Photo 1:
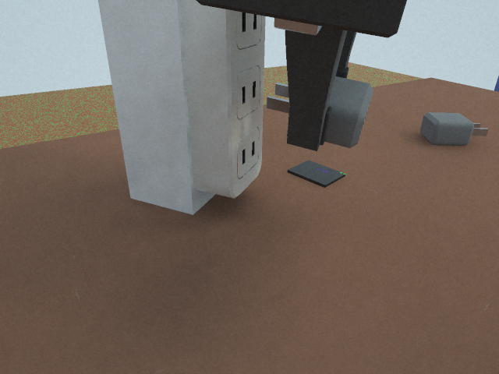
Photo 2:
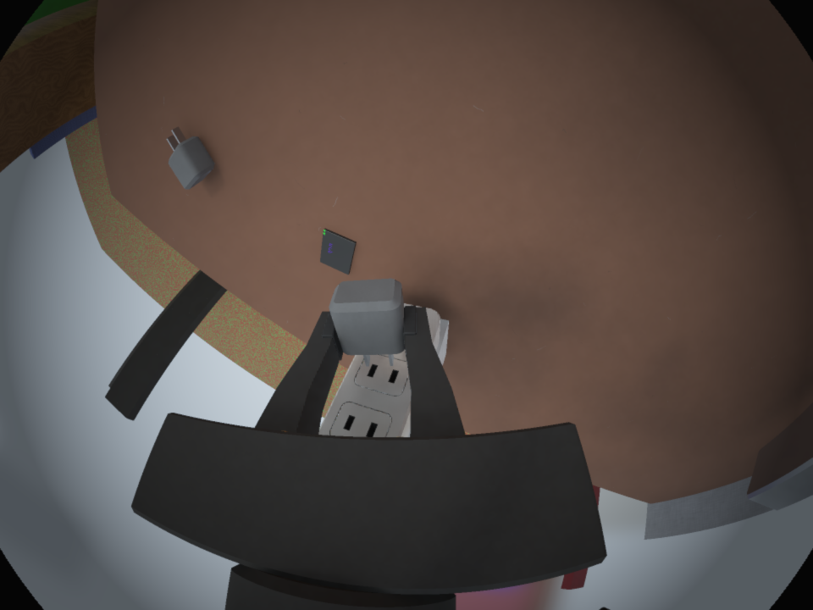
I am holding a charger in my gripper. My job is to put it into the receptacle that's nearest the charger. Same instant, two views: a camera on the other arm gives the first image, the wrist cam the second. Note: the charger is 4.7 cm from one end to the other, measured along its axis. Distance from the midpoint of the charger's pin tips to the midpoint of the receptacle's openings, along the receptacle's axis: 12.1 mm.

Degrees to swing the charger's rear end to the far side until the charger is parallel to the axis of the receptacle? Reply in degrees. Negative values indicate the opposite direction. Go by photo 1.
-5.2
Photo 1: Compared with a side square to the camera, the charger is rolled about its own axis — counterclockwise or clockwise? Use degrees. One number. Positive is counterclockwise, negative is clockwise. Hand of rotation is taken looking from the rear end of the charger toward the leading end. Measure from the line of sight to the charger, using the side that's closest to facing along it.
34.3
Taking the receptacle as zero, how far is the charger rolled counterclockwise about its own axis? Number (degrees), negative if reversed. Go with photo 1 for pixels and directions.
17.3
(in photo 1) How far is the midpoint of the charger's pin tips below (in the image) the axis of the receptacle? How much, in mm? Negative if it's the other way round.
0
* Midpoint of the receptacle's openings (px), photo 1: (249, 92)
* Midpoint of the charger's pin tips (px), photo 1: (271, 95)
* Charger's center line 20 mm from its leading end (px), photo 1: (309, 103)
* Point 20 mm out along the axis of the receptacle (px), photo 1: (286, 96)
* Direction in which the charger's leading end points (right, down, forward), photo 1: [-0.93, -0.28, 0.24]
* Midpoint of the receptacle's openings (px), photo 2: (382, 373)
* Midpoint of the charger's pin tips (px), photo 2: (380, 362)
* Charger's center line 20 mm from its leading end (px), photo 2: (374, 335)
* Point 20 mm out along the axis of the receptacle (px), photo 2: (378, 354)
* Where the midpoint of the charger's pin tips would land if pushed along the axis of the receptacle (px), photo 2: (382, 373)
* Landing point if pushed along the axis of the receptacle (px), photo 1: (249, 92)
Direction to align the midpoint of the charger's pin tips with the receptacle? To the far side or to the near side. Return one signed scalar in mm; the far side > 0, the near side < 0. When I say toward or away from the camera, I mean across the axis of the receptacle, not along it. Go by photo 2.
0
